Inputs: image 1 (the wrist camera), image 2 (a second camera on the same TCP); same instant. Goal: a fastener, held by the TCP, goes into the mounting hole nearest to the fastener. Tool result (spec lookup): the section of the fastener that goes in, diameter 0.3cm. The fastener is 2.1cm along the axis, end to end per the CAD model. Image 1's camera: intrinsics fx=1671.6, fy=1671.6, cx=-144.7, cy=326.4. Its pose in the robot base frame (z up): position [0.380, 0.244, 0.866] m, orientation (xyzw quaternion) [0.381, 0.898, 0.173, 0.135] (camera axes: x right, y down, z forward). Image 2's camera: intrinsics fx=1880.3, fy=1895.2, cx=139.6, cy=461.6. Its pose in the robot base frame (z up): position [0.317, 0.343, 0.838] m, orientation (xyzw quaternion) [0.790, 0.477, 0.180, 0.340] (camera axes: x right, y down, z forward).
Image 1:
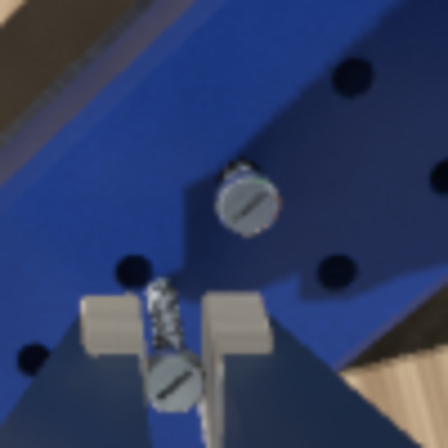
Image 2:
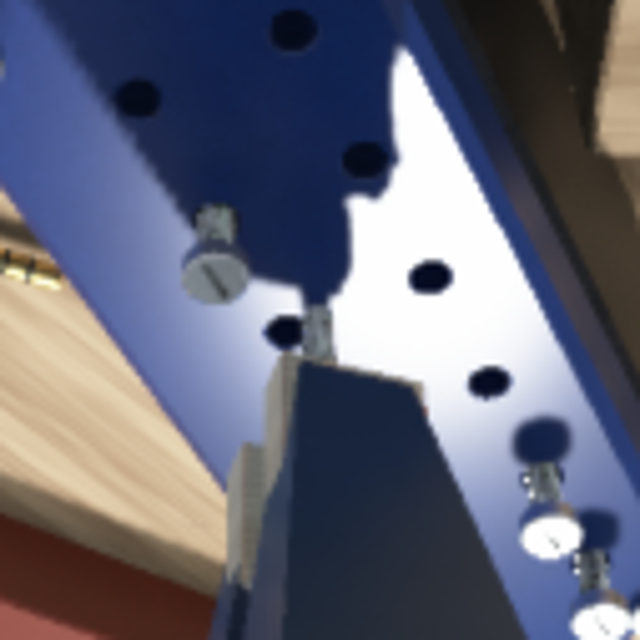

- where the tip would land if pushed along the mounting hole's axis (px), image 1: x=161, y=291

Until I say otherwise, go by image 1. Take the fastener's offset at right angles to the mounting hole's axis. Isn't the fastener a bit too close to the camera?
No

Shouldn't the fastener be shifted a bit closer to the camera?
Yes
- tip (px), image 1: x=161, y=292
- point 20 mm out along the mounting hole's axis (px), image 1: x=144, y=358
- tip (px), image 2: x=318, y=317
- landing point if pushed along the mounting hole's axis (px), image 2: x=318, y=316
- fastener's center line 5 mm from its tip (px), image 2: x=320, y=354
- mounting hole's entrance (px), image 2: x=287, y=332
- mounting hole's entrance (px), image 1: x=135, y=273
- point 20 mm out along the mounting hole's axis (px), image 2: x=290, y=491
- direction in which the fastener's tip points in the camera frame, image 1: [0.11, -0.41, 0.90]

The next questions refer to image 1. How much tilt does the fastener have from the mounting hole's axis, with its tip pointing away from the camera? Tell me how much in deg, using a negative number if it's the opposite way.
0
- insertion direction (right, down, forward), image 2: [0.04, -0.71, 0.70]
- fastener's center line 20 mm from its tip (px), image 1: x=173, y=380

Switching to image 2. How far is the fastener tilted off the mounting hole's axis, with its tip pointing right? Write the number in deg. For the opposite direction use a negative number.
0
